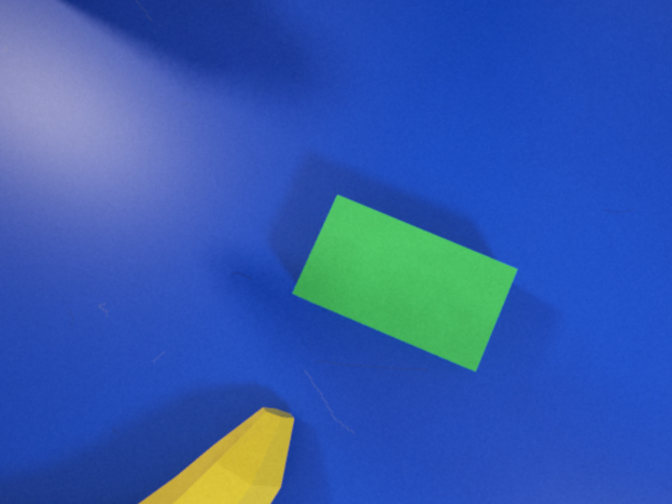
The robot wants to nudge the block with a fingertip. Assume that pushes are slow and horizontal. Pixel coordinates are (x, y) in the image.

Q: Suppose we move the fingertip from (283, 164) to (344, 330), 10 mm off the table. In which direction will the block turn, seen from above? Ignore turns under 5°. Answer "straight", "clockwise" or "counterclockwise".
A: counterclockwise
